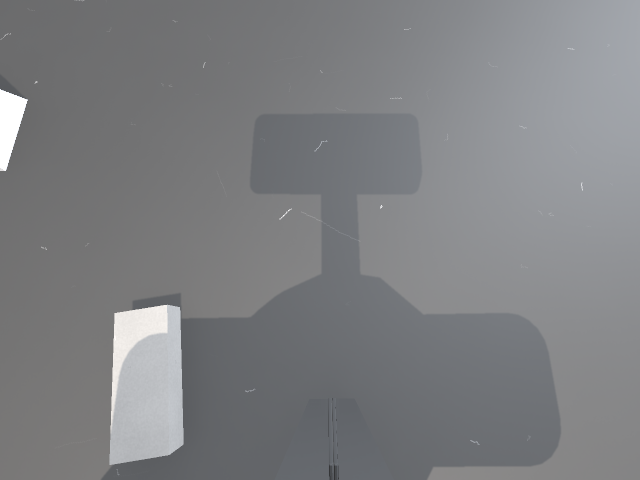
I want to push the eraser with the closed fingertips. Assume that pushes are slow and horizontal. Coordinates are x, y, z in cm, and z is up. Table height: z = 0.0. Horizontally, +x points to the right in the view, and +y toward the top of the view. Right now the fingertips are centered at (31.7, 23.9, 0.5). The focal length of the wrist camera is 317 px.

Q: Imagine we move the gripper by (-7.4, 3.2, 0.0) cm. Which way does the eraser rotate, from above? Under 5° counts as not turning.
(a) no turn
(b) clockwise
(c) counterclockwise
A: c

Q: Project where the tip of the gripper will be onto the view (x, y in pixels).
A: (142, 312)

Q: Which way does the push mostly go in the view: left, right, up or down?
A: left

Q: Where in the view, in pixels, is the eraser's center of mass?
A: (148, 377)

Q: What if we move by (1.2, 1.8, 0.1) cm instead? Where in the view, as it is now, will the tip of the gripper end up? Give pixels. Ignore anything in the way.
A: (365, 351)

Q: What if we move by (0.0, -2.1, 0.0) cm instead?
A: (332, 472)
